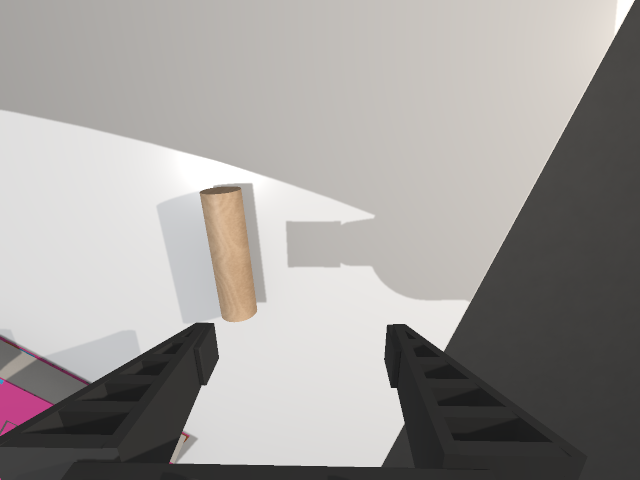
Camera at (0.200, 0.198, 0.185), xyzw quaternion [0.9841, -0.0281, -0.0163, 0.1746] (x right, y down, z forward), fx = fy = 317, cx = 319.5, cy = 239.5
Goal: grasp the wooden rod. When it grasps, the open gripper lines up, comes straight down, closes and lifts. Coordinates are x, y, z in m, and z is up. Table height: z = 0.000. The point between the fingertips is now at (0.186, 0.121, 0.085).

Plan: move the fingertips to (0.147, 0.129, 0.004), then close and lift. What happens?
It's held firmly, and lifts cleanly.

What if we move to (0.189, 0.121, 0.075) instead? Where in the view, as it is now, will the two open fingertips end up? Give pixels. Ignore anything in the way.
(232, 324) and (388, 325)

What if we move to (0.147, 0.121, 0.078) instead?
(129, 332) and (285, 334)
